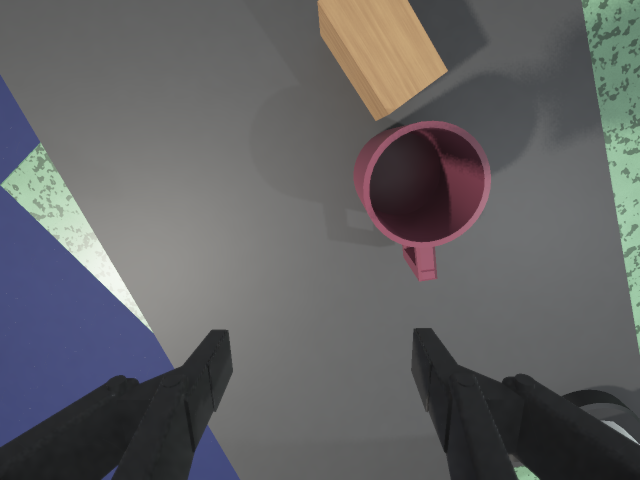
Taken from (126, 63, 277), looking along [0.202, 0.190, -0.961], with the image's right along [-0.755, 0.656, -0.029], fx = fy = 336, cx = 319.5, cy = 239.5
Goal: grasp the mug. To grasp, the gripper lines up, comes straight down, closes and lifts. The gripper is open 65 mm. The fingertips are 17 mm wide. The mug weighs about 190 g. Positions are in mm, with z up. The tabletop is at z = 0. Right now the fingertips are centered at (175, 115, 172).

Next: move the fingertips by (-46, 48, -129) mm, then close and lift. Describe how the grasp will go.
It's held firmly, and lifts cleanly.

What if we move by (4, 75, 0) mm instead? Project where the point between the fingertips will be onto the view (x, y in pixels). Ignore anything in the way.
(435, 479)

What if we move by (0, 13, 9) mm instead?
(344, 390)

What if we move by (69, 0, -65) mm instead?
(234, 350)
